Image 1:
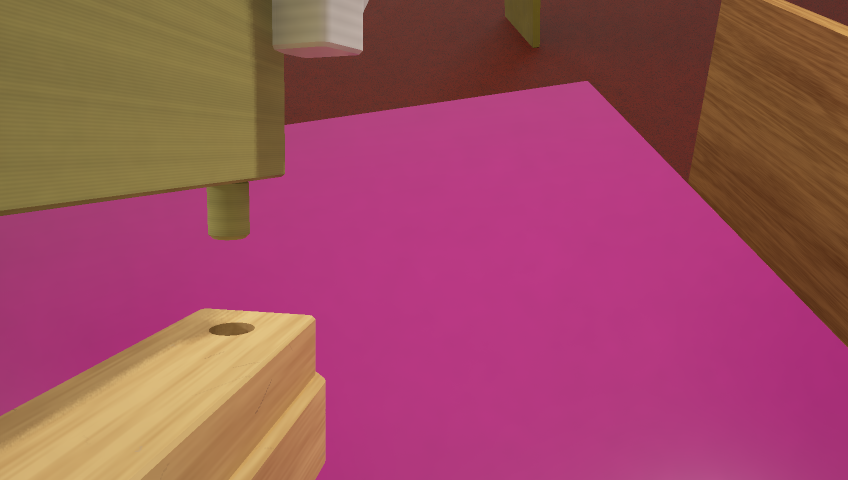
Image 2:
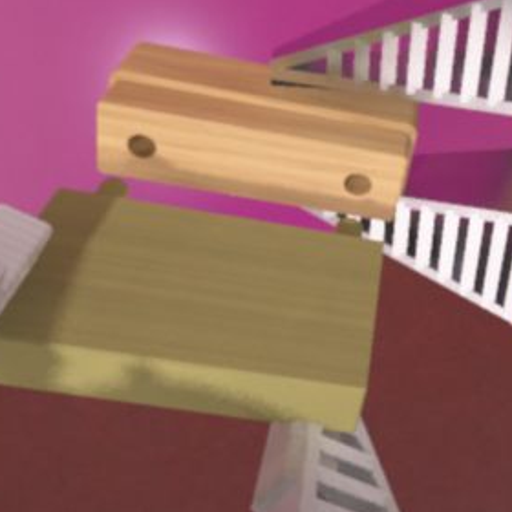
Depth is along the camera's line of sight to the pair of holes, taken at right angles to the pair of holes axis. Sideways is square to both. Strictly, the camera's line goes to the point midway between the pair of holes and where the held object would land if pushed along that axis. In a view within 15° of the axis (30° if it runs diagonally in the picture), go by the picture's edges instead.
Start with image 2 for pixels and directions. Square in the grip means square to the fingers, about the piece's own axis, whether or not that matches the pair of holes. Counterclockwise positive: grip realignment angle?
-22°
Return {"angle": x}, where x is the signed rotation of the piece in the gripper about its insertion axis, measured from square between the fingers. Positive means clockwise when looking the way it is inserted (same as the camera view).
{"angle": -22}
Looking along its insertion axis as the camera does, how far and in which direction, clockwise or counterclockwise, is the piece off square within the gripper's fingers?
It's 22° counterclockwise off square in the fingers.
